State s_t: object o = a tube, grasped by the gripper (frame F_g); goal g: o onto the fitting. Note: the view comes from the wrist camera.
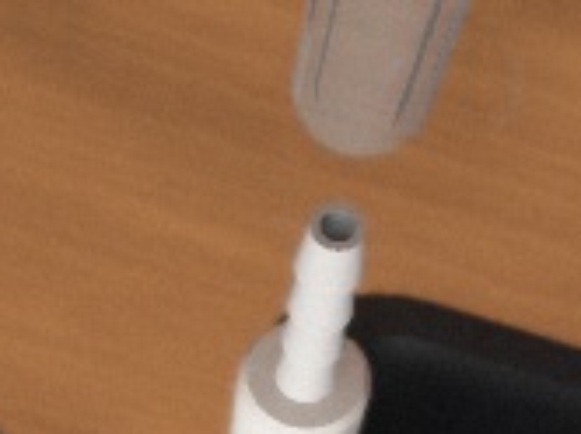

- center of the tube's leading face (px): (361, 89)
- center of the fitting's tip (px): (337, 226)
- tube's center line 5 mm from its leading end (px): (378, 29)
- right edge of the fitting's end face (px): (365, 231)
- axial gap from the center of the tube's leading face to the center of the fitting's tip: 13.3 mm
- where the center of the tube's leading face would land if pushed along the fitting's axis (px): (326, 253)
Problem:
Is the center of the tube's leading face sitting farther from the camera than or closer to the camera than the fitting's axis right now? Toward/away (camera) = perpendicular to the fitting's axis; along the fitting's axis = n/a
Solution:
closer
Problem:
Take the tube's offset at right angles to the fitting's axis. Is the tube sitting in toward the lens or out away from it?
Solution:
in
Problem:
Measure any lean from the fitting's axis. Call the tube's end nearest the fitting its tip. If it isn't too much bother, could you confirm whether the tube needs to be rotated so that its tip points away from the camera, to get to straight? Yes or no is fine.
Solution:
No
